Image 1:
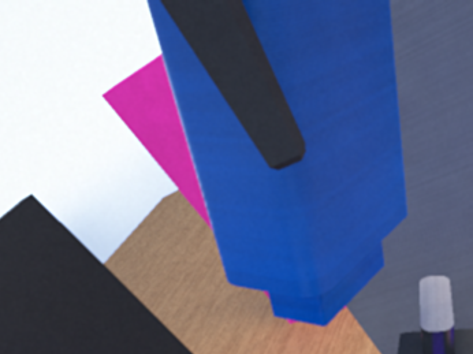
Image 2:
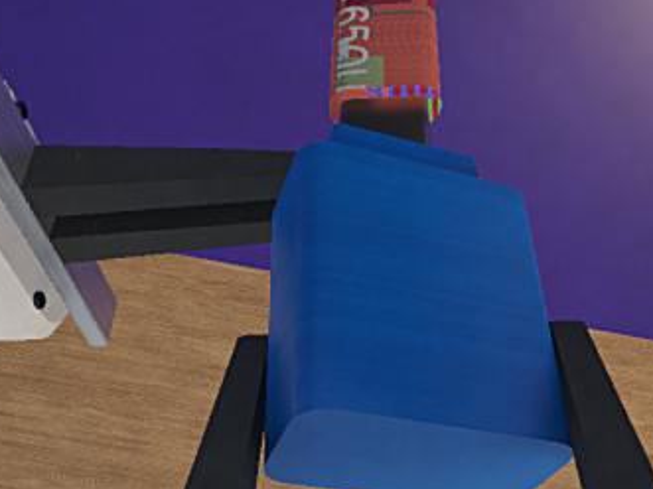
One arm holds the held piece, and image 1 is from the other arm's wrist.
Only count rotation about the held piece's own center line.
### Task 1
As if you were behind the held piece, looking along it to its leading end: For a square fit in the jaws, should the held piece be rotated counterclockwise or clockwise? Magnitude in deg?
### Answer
24° counterclockwise
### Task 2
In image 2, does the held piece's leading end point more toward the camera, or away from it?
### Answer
away
